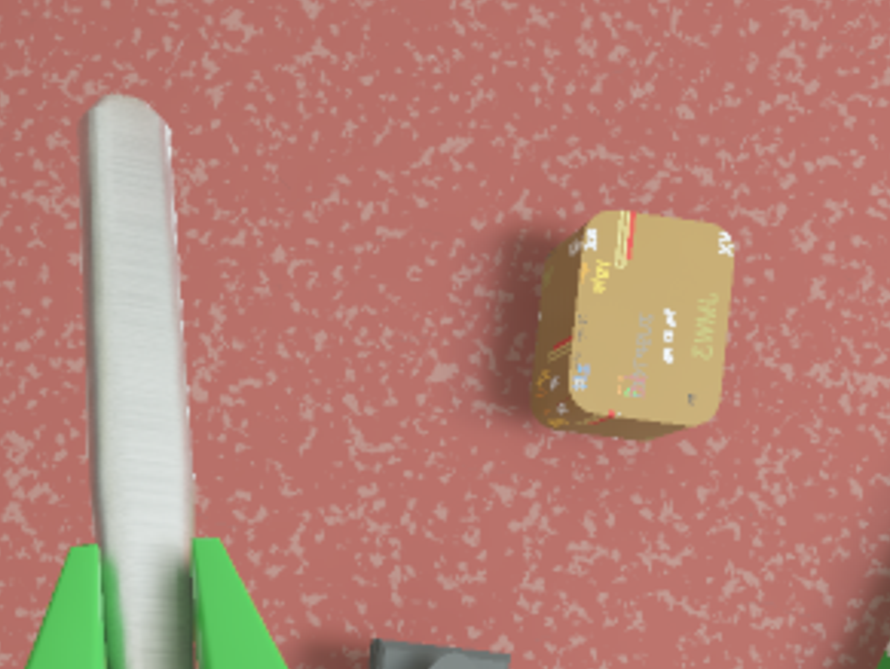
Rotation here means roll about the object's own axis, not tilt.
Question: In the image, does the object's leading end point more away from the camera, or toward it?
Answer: Away

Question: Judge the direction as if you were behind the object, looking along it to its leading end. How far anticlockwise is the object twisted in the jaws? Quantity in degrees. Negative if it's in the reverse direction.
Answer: -20

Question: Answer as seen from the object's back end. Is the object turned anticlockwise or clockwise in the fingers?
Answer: Clockwise
